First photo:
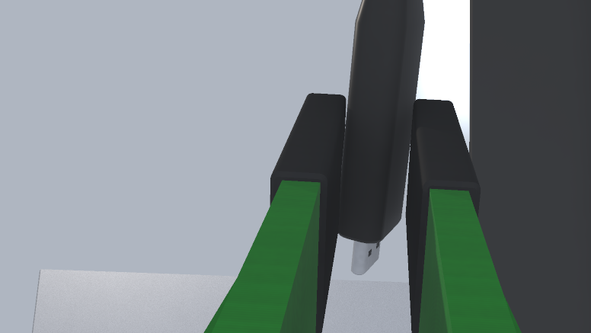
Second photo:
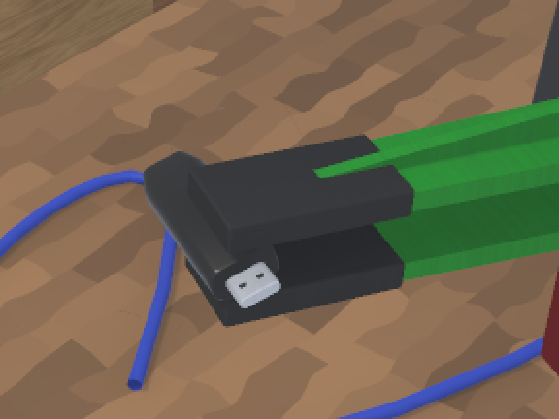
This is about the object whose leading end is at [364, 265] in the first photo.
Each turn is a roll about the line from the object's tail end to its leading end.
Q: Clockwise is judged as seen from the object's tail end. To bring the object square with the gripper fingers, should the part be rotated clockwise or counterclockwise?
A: Counterclockwise

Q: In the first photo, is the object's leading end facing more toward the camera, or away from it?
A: Away

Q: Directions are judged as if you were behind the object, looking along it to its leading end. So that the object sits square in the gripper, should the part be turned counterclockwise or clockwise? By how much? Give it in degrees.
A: Counterclockwise, 19.9°
